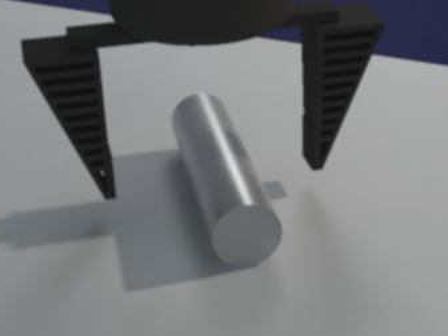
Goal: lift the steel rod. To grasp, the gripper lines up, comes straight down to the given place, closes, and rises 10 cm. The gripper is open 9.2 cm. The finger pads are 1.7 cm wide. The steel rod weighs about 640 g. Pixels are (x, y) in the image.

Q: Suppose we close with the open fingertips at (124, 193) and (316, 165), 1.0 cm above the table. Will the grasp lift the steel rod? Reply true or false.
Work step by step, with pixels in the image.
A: Way in: clear.
The fingers overlap it by 1.9 cm from their tips.
Width at the pads: 2.9 cm
Once gripped, the pads press on it head-on.
Weight: about 640 g
Center of mass: (221, 171), 0.1 cm horizontally from the middle of where it's gripped
The pads can hold that.
Answer: true
